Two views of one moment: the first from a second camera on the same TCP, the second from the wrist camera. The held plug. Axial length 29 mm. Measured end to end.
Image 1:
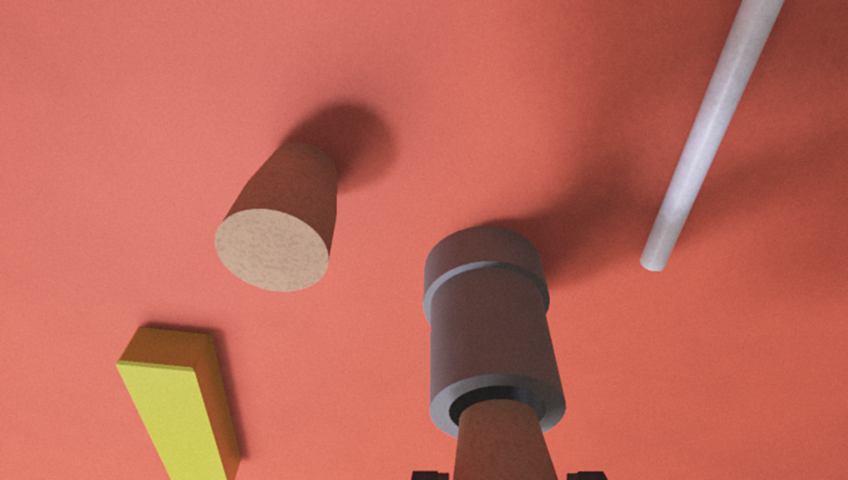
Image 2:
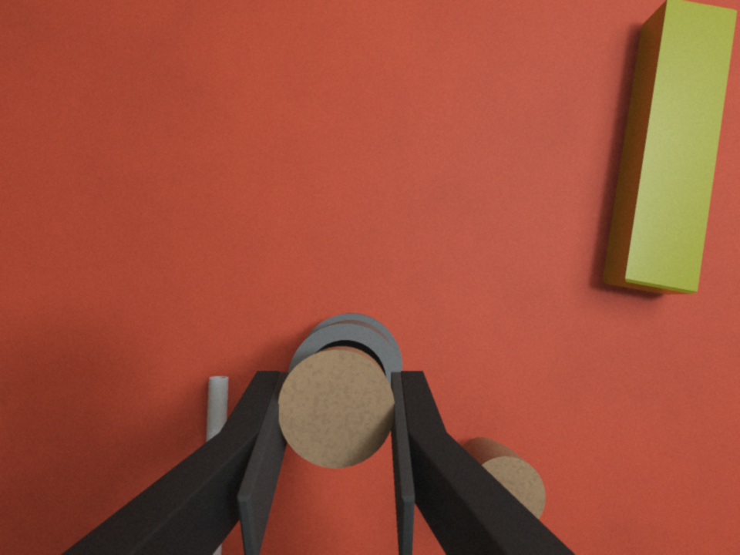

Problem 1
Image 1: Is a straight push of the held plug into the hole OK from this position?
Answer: Yes. It's lined up and straight, so push it straight in.

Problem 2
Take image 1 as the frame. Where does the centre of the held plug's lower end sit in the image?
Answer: (497, 419)

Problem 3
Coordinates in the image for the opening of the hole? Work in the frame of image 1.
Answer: (497, 412)

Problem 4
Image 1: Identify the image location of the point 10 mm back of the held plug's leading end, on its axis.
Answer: (502, 466)

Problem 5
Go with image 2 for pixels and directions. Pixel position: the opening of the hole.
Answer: (345, 381)

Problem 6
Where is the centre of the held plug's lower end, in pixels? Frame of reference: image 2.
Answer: (344, 382)

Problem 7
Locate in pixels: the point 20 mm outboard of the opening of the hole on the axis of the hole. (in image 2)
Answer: (340, 397)

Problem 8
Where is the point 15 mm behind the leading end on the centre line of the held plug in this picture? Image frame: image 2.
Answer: (341, 394)

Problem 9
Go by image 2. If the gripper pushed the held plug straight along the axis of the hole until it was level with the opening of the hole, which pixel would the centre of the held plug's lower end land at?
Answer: (345, 381)

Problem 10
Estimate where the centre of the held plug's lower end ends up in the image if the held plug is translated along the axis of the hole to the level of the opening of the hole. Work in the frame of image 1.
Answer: (497, 412)
